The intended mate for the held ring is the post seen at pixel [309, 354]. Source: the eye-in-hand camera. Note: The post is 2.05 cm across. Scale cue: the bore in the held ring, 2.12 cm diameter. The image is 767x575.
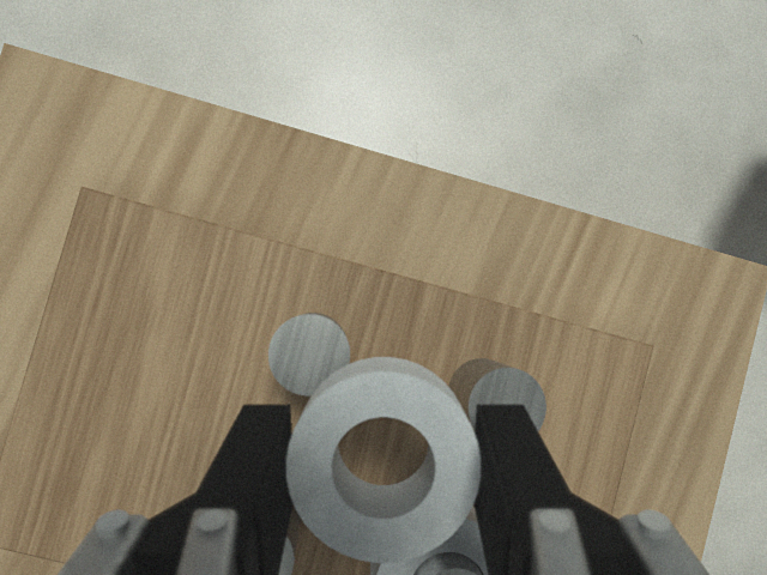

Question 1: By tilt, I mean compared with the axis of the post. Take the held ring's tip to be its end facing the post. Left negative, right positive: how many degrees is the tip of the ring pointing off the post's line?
4.6°
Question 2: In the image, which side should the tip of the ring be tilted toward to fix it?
Left
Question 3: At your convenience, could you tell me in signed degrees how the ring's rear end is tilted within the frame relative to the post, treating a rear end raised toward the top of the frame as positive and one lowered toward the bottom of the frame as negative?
-4.8°
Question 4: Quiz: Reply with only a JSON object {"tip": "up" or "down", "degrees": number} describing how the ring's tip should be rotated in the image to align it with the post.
{"tip": "down", "degrees": 4.8}
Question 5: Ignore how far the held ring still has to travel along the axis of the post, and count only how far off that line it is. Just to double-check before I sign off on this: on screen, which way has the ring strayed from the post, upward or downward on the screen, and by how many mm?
Downward, 19.2 mm
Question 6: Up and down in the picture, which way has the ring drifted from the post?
Down
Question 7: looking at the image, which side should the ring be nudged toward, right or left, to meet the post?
left
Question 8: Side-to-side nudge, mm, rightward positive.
-17.7 mm
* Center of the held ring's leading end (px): (383,441)
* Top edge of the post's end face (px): (309,314)
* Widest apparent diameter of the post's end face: 82 px
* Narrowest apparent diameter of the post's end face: 81 px
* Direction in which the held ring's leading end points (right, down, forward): [0.00, -0.06, 1.00]
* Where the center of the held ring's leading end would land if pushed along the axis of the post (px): (379,430)
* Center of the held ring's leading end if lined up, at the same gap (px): (307,358)
